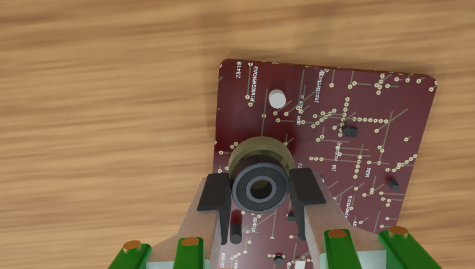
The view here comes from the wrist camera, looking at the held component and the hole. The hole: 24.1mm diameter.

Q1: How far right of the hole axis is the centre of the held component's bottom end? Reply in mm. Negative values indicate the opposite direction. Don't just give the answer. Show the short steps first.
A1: Leading end at [257, 180], hole at [262, 175]
Gap along the axis ≈ 3.8 mm
Pushed straight in, it lands at [257, 175]
Its miss has a component of 4.7 px left
Scale that way ≈ 2.37 px/mm
Offset = 4.7 / 2.37 = 2.0 mm
Answer: -2.0
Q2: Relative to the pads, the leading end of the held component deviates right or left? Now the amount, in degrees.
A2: 9° left
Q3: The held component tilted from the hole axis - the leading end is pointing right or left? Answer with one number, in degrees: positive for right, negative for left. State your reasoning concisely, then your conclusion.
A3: Leading end at [257, 180]
10 mm back along its center line: [262, 193]
If it were straight, that would be at [259, 193]
The difference has a component of 3.1 px right
At about 2.57 px/mm, that's 3.1 / 2.57 = 1.2 mm
Its back end leans asin(1.2 / 10) = 7° that way, so its leading end points left
Answer: -7
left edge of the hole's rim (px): [233, 178]
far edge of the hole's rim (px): [265, 199]
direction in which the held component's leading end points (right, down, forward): [-0.14, -0.40, 0.90]
